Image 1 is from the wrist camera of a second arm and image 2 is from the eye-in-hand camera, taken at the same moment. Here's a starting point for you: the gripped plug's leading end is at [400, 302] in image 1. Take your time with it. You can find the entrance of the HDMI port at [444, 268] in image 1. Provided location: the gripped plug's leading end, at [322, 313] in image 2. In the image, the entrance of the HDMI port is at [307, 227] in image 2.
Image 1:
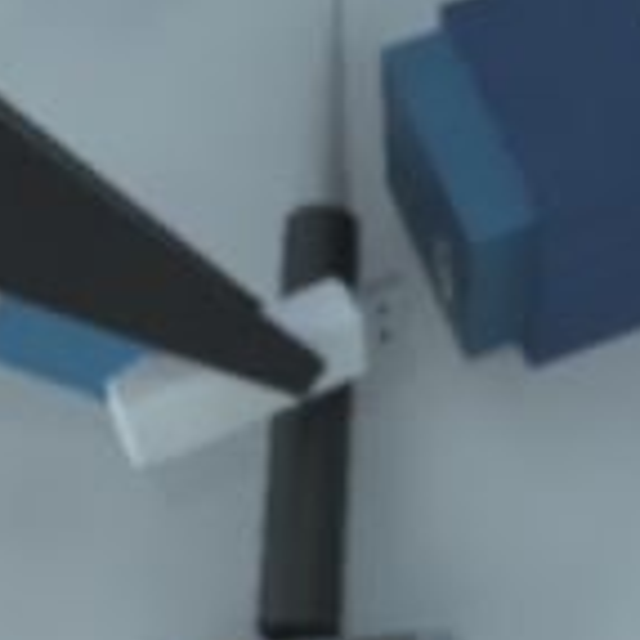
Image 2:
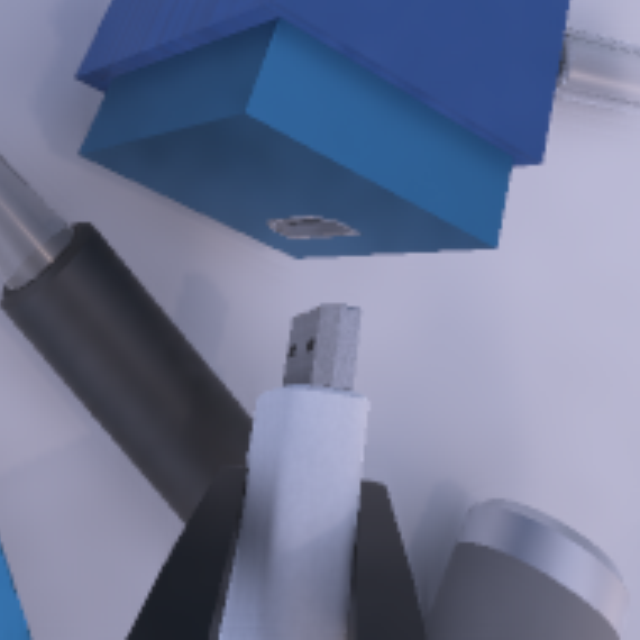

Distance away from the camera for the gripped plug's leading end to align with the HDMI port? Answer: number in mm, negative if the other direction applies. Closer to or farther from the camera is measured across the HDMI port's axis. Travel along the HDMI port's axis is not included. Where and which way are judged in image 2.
-0.2

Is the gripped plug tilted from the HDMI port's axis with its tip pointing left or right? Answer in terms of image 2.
Left

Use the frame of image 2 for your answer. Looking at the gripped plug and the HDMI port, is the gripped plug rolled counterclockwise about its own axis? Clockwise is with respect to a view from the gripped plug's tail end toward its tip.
Yes

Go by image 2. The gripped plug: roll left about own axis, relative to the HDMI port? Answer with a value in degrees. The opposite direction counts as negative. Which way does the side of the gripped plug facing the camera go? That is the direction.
15
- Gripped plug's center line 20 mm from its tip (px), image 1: [287, 352]
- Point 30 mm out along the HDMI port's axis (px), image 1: [269, 331]
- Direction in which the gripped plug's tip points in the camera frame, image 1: [0.87, -0.38, 0.32]
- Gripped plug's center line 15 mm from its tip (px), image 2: [304, 454]
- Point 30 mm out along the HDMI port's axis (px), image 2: [227, 494]
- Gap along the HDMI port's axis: 9.3 mm
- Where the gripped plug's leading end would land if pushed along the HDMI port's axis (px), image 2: [343, 238]
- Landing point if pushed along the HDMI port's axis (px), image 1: [454, 283]
